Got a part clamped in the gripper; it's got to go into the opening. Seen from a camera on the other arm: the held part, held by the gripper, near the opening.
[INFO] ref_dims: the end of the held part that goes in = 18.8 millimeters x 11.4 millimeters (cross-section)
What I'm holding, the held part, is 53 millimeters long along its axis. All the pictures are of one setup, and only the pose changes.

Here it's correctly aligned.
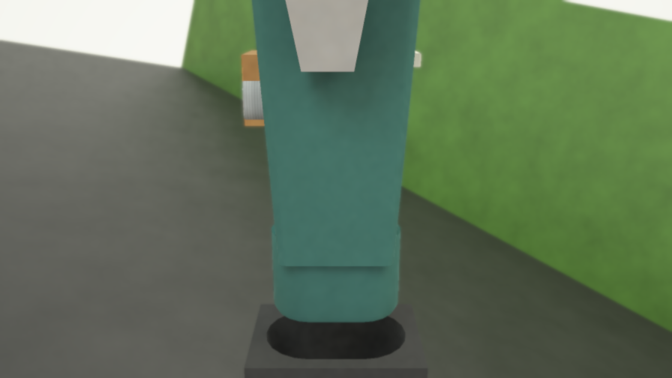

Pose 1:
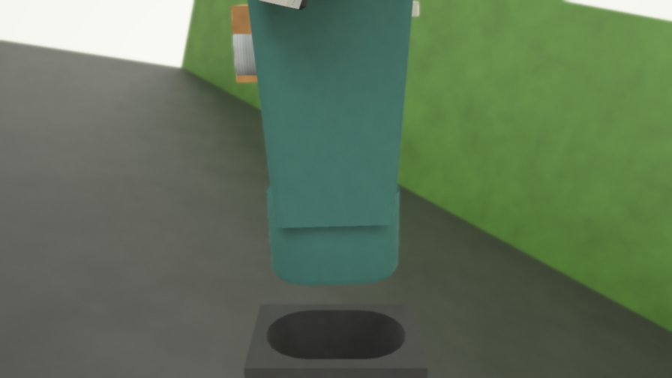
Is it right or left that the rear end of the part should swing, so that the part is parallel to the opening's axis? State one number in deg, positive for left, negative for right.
-1
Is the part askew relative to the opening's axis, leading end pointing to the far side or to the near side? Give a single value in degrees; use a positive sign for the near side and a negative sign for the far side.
-2
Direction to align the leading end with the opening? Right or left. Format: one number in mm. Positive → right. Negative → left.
0.2
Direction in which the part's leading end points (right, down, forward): [0.02, 0.94, 0.33]

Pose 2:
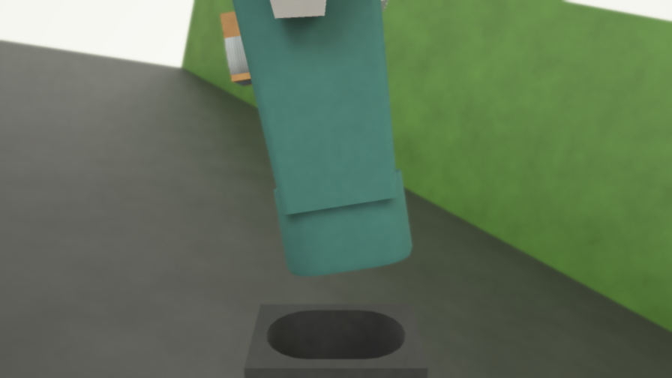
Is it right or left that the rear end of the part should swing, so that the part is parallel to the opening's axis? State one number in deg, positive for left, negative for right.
-9
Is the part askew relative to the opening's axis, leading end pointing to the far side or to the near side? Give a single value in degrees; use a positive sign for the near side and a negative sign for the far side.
11
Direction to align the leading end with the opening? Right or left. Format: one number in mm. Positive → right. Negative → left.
-2.1
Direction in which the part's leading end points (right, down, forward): [0.16, 0.98, 0.11]

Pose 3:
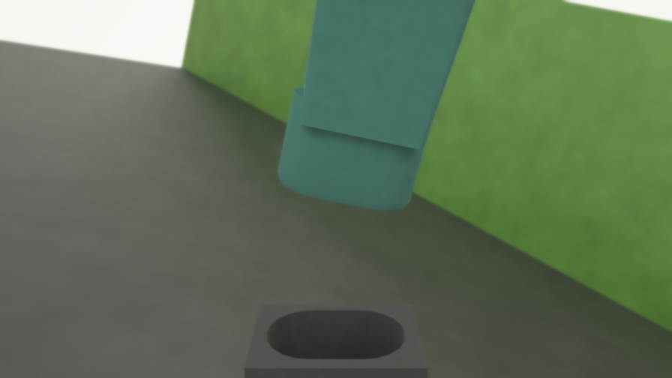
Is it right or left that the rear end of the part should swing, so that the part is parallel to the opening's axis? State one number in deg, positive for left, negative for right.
13
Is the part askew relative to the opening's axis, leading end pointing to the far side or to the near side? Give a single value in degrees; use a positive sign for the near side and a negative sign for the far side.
-1
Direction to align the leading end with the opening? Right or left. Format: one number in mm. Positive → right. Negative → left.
-1.0
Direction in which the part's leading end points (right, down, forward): [-0.22, 0.93, 0.30]

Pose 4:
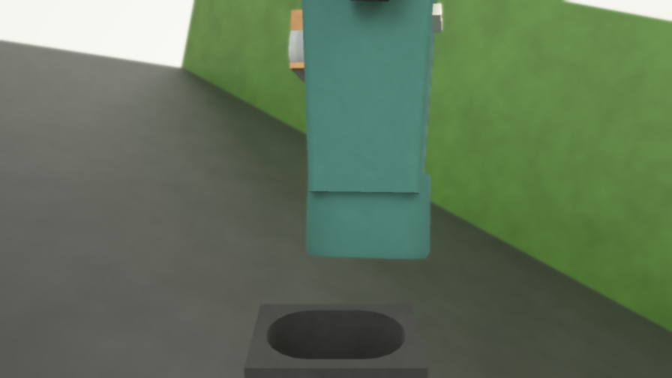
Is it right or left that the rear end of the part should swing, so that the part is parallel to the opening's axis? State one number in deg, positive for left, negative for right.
1
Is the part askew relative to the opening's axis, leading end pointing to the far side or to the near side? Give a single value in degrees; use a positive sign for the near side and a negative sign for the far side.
21
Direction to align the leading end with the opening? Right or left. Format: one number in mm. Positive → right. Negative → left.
-4.6
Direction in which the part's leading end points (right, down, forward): [-0.02, 1.00, -0.07]

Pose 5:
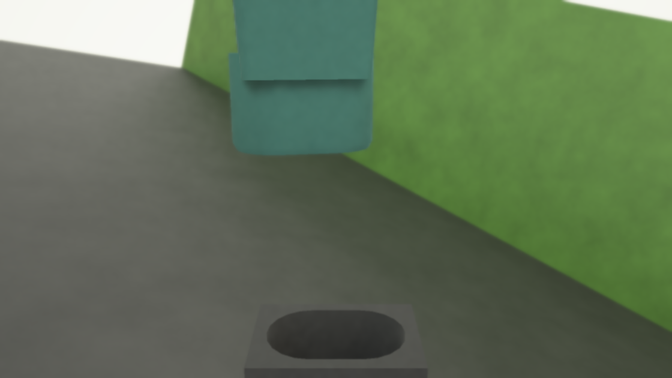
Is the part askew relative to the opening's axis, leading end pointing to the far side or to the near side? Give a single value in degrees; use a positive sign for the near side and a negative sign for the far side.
3
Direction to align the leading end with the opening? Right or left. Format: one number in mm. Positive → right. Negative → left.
4.5
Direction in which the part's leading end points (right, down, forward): [0.00, 0.97, 0.25]
